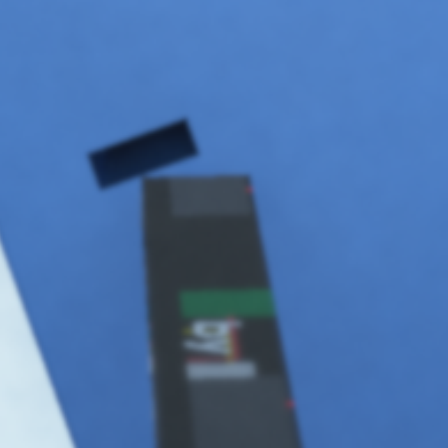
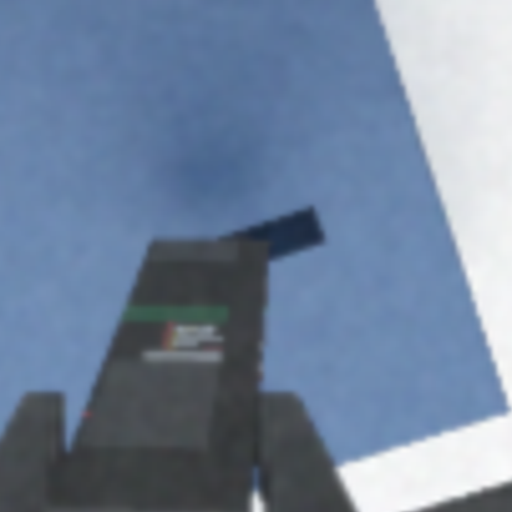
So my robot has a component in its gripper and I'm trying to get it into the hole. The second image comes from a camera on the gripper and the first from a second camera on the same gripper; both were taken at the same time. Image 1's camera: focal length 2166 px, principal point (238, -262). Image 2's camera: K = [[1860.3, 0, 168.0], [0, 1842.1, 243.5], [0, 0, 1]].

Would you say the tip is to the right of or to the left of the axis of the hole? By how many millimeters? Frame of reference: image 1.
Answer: 5.4 mm right

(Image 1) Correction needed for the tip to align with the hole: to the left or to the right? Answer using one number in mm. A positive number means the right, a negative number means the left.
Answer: -5.4

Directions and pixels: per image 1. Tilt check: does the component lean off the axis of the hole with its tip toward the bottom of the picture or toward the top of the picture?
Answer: Up

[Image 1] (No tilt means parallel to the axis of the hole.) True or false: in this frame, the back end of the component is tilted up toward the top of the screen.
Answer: False

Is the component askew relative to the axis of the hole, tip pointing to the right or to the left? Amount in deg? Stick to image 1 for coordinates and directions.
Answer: 4° left

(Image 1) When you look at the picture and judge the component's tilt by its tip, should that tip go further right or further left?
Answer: The tip should go further right.

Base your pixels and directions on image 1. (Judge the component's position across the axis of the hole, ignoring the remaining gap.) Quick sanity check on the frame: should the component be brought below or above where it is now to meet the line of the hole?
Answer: Above

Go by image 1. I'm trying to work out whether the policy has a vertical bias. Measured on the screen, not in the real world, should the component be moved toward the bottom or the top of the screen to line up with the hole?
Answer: Top

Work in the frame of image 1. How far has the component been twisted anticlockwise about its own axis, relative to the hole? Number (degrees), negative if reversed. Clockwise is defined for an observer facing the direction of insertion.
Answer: -20

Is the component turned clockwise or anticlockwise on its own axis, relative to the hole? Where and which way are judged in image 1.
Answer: Clockwise
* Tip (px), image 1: (195, 194)
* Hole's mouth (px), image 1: (143, 154)
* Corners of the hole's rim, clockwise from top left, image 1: (86, 153), (186, 117), (200, 154), (99, 191)
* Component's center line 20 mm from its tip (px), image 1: (206, 282)
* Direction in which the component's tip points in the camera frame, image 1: [-0.07, -0.18, 0.98]
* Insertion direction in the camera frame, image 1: [0.00, 0.00, 1.00]
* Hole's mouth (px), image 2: (266, 242)
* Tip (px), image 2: (210, 259)
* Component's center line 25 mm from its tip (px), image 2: (195, 327)
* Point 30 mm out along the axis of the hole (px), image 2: (284, 382)
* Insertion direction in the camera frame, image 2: [0.00, -0.37, 0.93]
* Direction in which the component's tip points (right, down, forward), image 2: [0.07, -0.20, 0.98]
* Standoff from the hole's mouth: 9.3 mm
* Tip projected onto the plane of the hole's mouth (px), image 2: (208, 221)
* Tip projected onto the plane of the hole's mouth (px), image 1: (197, 174)
